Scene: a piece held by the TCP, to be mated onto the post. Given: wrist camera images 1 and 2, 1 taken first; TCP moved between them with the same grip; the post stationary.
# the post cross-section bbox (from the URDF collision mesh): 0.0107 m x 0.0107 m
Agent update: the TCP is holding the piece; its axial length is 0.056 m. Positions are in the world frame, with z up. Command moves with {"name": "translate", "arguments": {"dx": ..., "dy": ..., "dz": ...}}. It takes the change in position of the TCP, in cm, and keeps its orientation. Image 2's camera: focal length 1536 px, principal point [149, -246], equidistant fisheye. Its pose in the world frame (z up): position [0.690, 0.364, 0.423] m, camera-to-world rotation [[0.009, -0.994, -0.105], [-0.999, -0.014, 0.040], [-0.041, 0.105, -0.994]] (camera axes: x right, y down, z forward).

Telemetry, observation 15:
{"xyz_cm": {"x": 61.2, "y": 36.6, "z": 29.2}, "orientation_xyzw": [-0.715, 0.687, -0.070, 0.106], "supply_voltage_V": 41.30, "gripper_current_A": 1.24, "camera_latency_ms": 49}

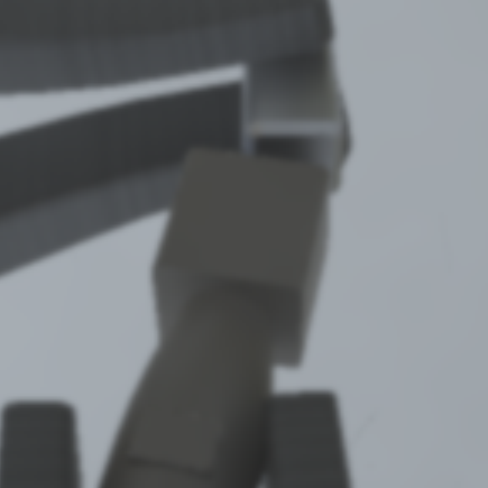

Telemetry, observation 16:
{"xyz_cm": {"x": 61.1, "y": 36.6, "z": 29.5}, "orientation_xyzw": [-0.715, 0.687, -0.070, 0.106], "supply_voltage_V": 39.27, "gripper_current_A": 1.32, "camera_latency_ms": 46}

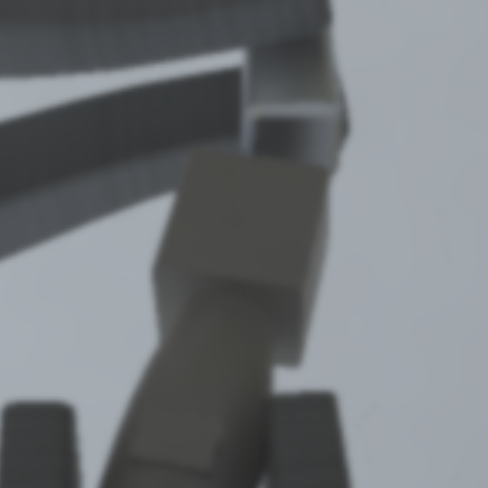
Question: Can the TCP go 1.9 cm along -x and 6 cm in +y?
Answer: {"name": "translate", "arguments": {"dx": -1.9, "dy": 6.0, "dz": 0.0}}

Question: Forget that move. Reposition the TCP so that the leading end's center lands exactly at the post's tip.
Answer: {"name": "translate", "arguments": {"dx": 0.4, "dy": -0.4, "dz": -0.5}}

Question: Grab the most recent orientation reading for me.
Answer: [-0.715, 0.687, -0.070, 0.106]

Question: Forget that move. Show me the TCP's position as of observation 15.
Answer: {"x": 61.2, "y": 36.6, "z": 29.2}

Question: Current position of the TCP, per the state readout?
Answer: {"x": 61.1, "y": 36.6, "z": 29.5}
